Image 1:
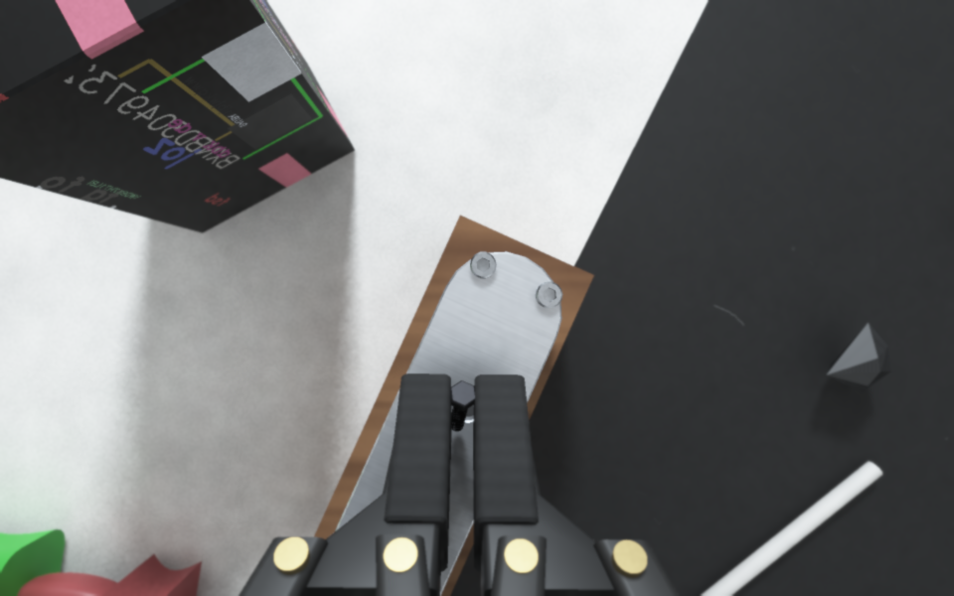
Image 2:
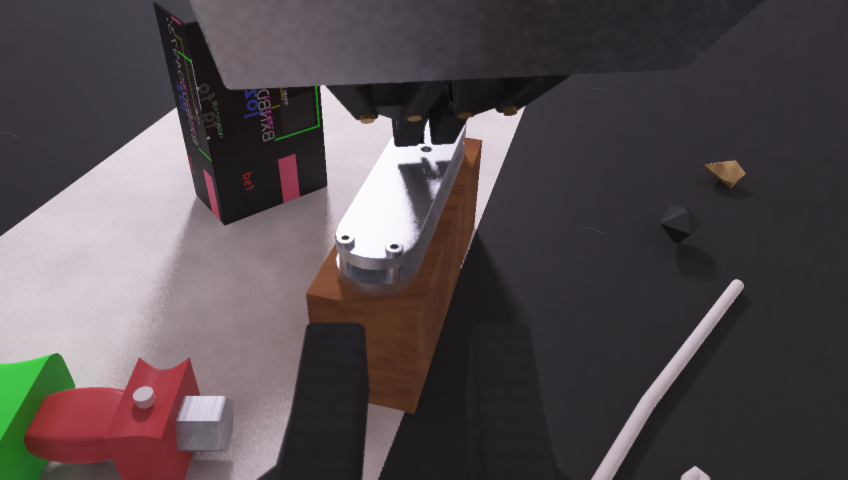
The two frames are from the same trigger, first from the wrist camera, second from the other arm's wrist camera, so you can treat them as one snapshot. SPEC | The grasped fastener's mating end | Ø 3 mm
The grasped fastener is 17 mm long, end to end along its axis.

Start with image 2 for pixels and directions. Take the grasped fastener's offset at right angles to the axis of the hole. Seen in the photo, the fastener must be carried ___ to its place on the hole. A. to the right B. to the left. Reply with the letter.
A

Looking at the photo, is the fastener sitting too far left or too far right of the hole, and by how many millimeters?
Too far left, 1.9 mm

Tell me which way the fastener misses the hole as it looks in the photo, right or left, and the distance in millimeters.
Left, 1.9 millimeters

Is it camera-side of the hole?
Yes.

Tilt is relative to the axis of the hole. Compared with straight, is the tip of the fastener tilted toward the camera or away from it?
The tip is tilted 32° toward the camera.
